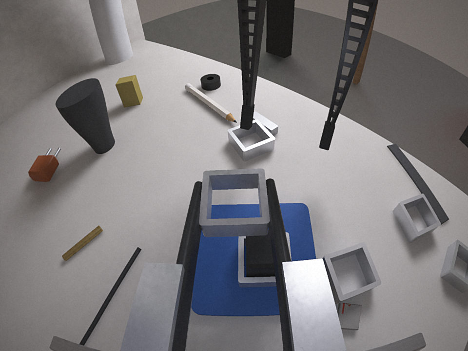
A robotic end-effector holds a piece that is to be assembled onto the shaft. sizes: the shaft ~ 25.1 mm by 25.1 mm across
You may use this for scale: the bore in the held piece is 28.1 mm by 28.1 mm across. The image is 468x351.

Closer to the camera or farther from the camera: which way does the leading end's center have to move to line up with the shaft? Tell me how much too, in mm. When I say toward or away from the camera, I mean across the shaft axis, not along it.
Closer, 17.4 mm
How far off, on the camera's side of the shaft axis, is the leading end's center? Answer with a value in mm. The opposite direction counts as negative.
-17.4
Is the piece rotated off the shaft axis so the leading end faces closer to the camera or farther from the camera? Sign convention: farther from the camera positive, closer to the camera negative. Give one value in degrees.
0
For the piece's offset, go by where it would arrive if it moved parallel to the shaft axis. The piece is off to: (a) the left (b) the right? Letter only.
a
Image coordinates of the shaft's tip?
[266, 246]
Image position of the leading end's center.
[235, 208]
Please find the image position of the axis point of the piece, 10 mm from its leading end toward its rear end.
[234, 199]
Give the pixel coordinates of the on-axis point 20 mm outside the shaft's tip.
[269, 233]
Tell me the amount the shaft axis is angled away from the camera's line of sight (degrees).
22 degrees
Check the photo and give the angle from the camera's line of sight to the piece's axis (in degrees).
31 degrees
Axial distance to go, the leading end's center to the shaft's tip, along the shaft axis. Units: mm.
15.3 mm
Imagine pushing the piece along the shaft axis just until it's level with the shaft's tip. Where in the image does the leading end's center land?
[236, 221]
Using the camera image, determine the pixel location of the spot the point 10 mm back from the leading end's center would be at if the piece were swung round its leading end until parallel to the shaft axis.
[234, 199]
